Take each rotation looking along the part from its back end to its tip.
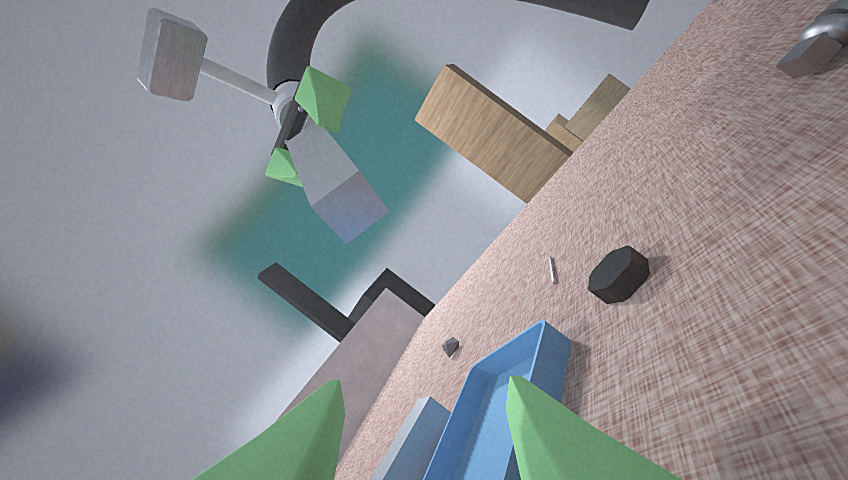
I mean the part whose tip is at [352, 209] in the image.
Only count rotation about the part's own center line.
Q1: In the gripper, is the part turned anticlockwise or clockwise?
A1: anticlockwise
